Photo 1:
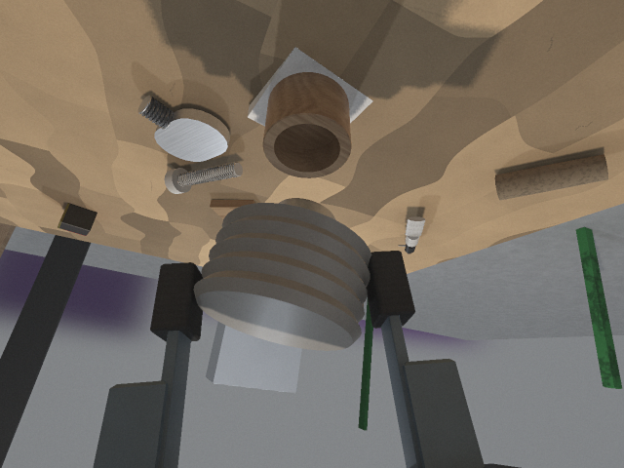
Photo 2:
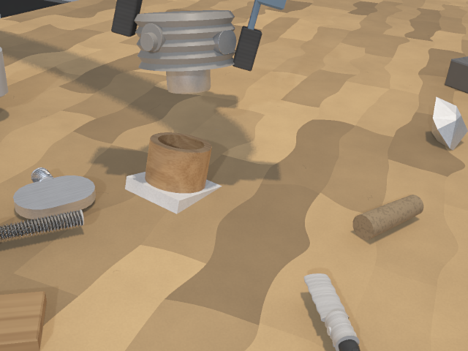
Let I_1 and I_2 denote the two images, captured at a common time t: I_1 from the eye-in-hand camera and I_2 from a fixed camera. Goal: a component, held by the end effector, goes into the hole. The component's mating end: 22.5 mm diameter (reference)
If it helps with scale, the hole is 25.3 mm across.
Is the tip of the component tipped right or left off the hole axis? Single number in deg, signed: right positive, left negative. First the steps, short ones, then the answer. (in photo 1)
Tip at (305, 217)
30 mm back along its center line: (281, 298)
If it were straight, that would be at (302, 301)
The difference has a component of 20.9 px left
At about 3.35 px/mm, that's 20.9 / 3.35 = 6.2 mm
Its back end leans asin(6.2 / 30) = 12° that way, so its tip points right
Answer: 12
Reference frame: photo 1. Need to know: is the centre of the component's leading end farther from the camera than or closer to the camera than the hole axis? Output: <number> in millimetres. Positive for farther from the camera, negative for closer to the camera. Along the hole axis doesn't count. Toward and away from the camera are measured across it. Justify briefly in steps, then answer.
Photo 1: tip at (305, 217), hole at (307, 149)
Photo 2: tip at (189, 89), hole at (181, 141)
Let g be the gap along the axis, d the offset away from photo 1's camera, and s the offset to the right in photo 1
s ≈ 0.2 mm
In photo 1 it looks 22.6 mm out along the axis: 0.71 g + 0.7 d = 22.6
In photo 2 it looks 27.1 mm out along the axis: 0.96 g - 0.28 d - 0.02 s = 27.1
Solving: g = 29.1 mm, d = 2.8 mm
Answer: 2.8
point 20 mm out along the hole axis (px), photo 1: (305, 191)
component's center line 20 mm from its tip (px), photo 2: (186, 50)
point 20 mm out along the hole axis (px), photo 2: (186, 105)
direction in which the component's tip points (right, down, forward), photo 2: [0.03, 0.94, 0.34]
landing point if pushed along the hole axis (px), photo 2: (181, 143)
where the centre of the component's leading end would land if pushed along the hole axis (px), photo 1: (307, 155)
